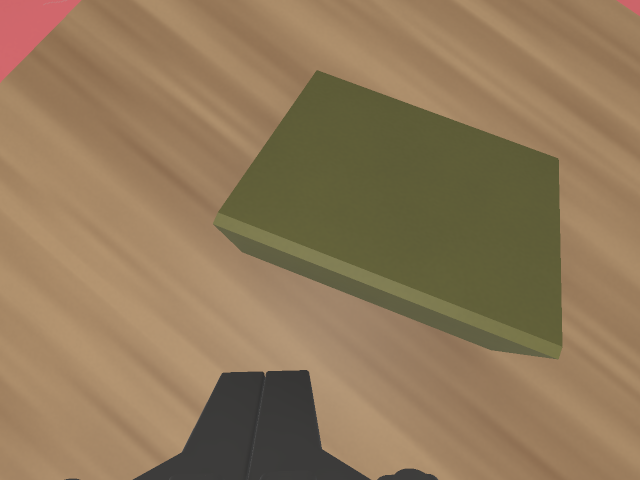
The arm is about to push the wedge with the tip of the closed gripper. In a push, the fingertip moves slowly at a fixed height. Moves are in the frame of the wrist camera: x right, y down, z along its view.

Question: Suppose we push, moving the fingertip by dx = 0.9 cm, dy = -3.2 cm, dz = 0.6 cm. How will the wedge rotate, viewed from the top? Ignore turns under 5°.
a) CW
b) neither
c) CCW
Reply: a

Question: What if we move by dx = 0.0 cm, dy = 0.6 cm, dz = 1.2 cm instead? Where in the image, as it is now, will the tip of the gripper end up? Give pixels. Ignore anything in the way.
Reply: (272, 406)
